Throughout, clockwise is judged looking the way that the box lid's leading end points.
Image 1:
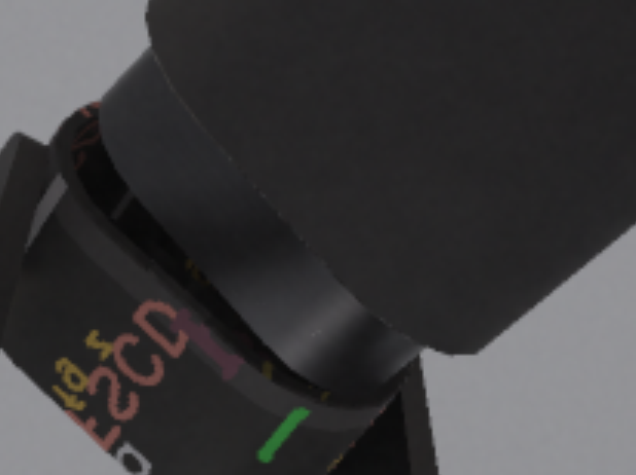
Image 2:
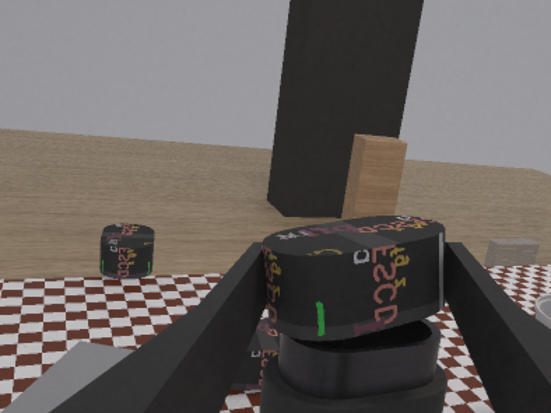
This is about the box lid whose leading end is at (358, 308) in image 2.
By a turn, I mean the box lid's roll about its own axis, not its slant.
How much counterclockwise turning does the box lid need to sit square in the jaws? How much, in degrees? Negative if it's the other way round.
-29
